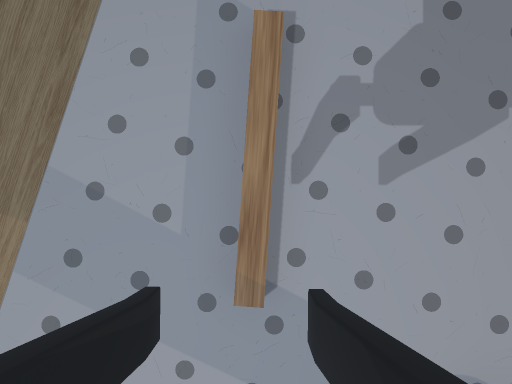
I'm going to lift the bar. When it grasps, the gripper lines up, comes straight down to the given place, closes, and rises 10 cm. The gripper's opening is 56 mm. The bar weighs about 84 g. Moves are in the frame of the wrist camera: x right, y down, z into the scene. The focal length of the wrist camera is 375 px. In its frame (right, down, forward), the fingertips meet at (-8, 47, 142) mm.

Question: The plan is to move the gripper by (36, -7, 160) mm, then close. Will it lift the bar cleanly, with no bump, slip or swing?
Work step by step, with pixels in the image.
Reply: Open fingertips: (256, 240) and (325, 241)
Their height above the table: 7 mm
Way in: a finger hits the bar at (254, 229).
Answer: No
